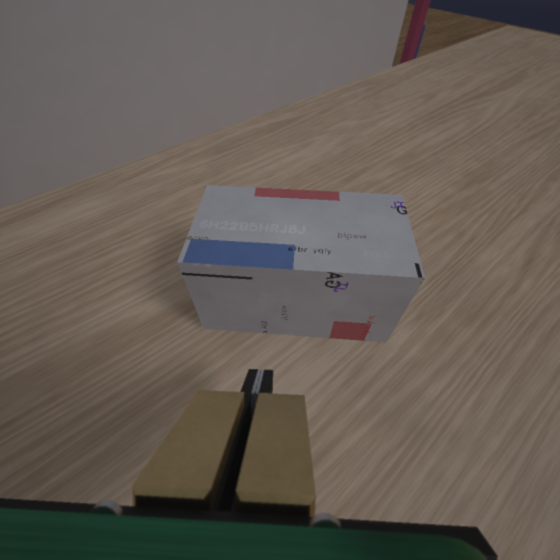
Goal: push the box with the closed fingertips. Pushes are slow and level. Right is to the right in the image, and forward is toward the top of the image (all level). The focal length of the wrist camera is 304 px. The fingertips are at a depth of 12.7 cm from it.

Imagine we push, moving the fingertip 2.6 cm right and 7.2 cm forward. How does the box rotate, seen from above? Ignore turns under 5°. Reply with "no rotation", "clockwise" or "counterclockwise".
counterclockwise

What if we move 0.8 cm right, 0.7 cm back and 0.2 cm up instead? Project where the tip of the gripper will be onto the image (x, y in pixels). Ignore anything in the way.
[278, 406]

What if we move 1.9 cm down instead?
[262, 403]

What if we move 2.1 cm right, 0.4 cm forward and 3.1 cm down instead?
[306, 402]

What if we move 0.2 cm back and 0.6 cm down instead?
[260, 399]

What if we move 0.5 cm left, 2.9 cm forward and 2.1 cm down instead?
[254, 346]

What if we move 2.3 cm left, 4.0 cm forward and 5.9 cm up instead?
[190, 216]

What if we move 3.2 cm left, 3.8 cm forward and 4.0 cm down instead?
[212, 347]

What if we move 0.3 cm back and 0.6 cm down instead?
[260, 401]
